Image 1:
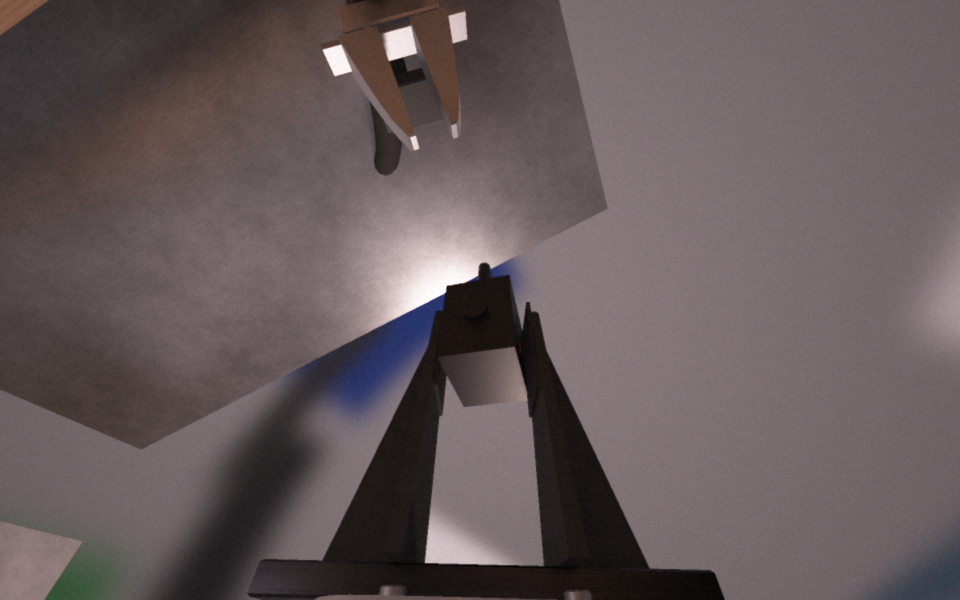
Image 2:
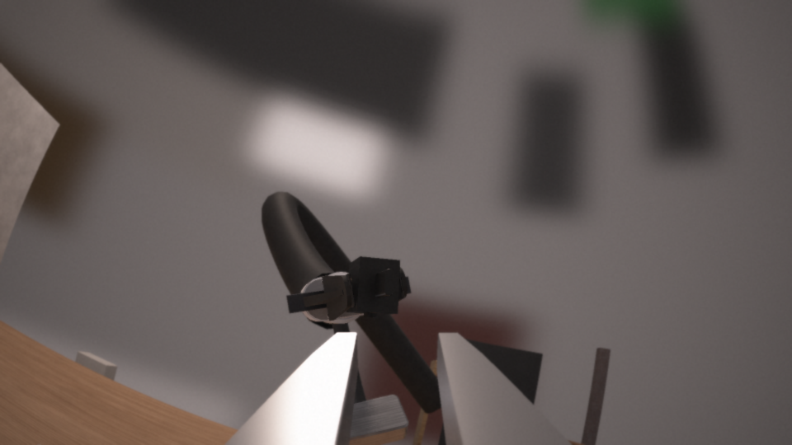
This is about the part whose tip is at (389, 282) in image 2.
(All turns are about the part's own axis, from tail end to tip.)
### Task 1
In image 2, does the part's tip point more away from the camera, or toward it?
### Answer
Toward
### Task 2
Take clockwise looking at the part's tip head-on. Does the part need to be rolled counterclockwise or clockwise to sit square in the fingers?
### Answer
Counterclockwise
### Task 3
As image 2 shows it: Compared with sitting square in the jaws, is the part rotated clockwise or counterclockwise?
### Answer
Clockwise
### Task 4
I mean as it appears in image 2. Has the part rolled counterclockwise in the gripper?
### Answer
No
